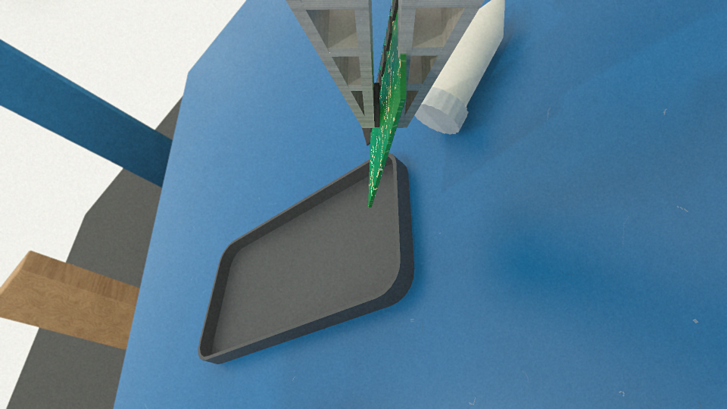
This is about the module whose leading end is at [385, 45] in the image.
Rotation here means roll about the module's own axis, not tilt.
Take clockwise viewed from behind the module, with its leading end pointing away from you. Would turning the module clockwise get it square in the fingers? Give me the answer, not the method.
No

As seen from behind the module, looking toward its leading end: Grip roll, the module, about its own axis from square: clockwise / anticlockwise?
Clockwise
